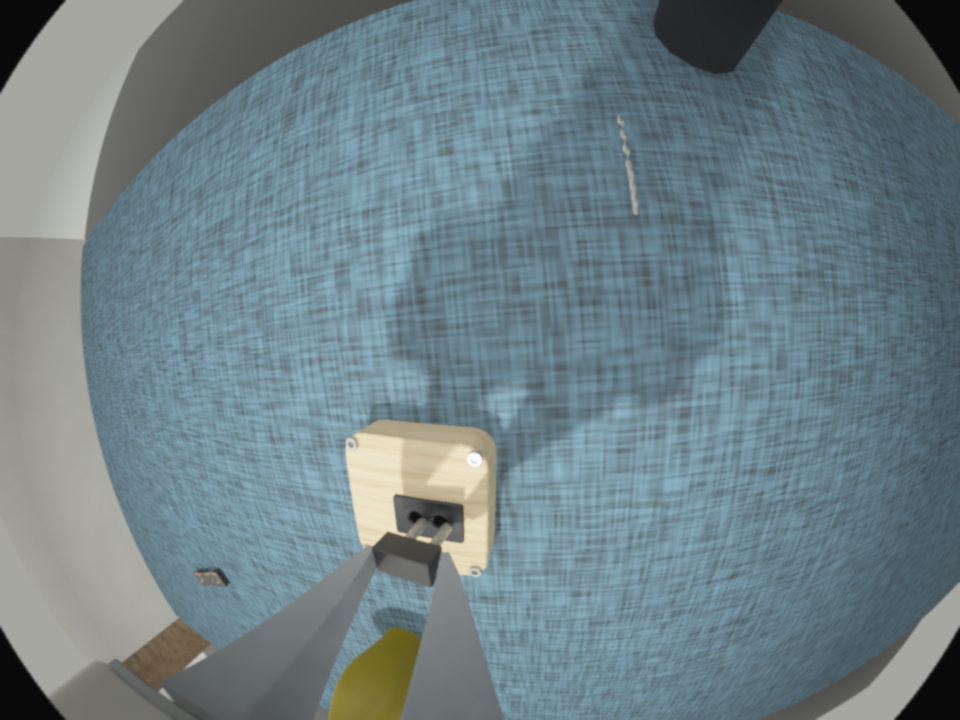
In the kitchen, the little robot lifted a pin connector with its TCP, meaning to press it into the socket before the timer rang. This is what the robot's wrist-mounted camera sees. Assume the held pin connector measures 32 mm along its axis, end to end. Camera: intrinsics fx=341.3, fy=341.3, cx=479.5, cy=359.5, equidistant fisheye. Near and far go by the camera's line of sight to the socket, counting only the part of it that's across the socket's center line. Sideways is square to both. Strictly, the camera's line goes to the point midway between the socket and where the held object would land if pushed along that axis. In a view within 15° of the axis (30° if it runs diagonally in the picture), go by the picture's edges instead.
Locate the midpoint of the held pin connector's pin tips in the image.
(435, 524)

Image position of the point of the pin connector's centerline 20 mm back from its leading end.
(414, 550)

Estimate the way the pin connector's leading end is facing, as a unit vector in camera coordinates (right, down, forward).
[0.32, -0.16, 0.93]

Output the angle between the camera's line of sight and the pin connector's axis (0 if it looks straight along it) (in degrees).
45 degrees

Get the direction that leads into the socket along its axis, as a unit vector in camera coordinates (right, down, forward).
[0.20, -0.13, 0.97]

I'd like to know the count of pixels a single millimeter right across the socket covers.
2.2

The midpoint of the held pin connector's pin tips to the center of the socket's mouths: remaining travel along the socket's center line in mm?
2 mm

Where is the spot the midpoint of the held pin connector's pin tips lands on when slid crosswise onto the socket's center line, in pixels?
(426, 523)

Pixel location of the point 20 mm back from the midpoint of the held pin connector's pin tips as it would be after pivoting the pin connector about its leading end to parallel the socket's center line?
(420, 550)

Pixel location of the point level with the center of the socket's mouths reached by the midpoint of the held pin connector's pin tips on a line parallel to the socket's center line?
(436, 522)

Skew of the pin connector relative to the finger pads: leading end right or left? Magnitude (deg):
right, 19 degrees

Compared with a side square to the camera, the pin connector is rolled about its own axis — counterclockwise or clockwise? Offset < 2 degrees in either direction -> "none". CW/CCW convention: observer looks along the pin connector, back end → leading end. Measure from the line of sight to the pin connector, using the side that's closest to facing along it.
counterclockwise

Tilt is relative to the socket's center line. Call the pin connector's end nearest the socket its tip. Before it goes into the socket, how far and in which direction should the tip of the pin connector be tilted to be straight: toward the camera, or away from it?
5° away from the camera

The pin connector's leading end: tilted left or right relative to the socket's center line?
right

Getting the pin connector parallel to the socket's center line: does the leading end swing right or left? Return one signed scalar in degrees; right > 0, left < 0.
-5
